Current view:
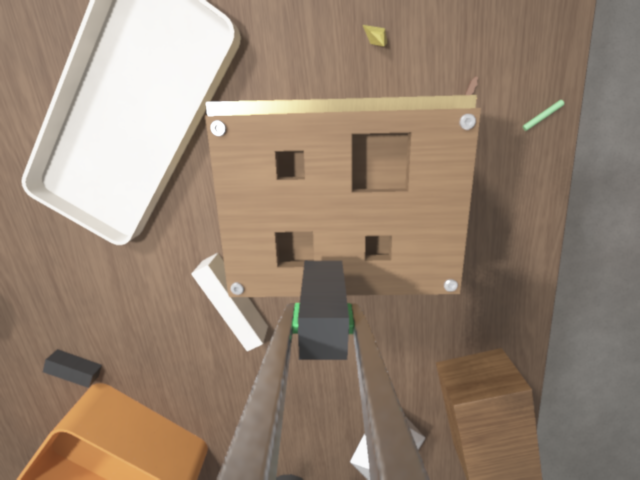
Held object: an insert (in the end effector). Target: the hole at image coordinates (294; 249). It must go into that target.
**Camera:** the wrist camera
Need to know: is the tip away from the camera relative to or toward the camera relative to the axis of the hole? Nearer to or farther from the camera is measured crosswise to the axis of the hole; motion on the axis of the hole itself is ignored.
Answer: away

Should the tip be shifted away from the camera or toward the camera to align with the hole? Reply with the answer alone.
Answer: toward

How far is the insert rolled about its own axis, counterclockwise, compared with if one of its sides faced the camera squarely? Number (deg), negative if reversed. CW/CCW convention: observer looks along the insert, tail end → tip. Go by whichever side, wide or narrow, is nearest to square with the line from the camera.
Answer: 0

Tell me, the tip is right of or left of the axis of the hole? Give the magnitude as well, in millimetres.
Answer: right, 15.6 mm

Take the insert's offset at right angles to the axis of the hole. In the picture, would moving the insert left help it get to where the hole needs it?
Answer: Yes

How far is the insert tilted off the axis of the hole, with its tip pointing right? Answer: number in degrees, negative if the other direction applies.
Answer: -1

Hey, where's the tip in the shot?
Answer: (323,277)

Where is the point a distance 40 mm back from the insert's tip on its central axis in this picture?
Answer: (323,326)

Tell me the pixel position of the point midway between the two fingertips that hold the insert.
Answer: (323,306)

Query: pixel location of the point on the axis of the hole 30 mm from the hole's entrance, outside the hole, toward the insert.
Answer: (288,274)

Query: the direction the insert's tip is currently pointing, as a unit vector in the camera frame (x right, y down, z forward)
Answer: [0.00, -0.36, 0.93]

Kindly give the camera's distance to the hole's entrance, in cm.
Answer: 18.3 cm

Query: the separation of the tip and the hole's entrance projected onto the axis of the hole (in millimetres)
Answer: 13.9 mm

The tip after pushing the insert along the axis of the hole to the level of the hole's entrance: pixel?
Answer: (323,265)

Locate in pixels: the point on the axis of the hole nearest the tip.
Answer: (292,260)

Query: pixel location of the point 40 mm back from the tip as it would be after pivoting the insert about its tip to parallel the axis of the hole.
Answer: (321,323)

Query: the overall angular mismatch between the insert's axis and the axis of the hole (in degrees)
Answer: 2°
